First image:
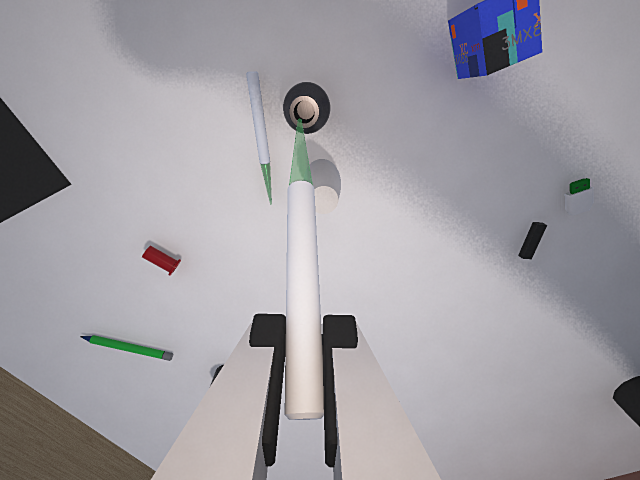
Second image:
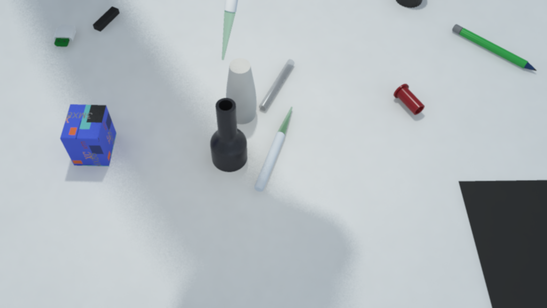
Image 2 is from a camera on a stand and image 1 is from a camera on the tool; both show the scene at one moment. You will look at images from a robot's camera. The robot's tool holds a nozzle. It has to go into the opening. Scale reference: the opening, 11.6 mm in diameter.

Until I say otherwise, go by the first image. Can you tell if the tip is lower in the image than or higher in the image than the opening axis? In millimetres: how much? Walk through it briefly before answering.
Tip at (299, 120), opening at (304, 112)
Gap along the axis ≈ 52.2 mm
Pushed straight in, it lands at (304, 113)
Its miss has a component of 1.5 px toward the bottom of the picture
Scale that way ≈ 1.98 px/mm
Offset = 1.5 / 1.98 = 0.8 mm
Answer: Lower, 0.8 mm
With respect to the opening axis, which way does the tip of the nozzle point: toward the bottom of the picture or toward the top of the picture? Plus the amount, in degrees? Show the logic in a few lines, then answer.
Tip at (299, 120)
50 mm back along its center line: (301, 222)
If it were straight, that would be at (290, 134)
The difference has a component of 93.6 px toward the bottom of the picture
At about 3.58 px/mm, that's 93.6 / 3.58 = 26.1 mm
Its tail end leans asin(26.1 / 50) = 31° that way, so its tip points toward the top of the picture
Answer: Up, 31 degrees
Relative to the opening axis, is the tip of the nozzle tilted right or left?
Left
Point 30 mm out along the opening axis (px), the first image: (302, 115)
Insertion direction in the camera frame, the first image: [0.01, -0.44, 0.90]
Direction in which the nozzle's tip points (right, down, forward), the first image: [-0.03, -0.84, 0.53]
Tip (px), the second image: (222, 59)
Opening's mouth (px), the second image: (225, 105)
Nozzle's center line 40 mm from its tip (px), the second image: (230, 6)
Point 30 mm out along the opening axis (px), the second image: (223, 80)
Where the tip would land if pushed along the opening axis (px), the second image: (226, 104)
